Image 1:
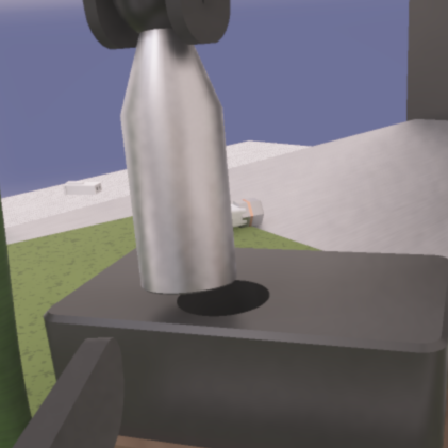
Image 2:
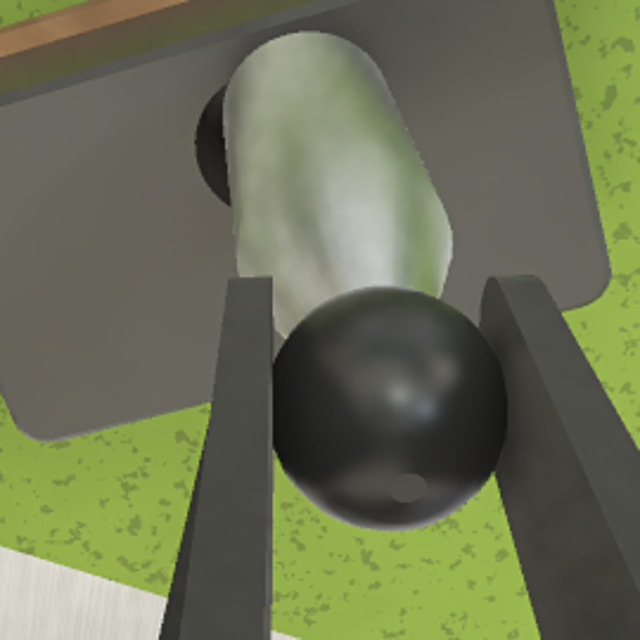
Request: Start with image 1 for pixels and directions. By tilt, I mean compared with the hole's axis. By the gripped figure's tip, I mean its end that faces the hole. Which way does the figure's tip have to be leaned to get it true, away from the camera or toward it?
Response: Away
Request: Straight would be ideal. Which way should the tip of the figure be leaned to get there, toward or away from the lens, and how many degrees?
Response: Away from the lens, 8°
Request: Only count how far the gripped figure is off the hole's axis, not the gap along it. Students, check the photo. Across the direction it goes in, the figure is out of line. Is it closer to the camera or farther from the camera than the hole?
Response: Closer
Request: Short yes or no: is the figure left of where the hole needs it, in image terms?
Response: Yes
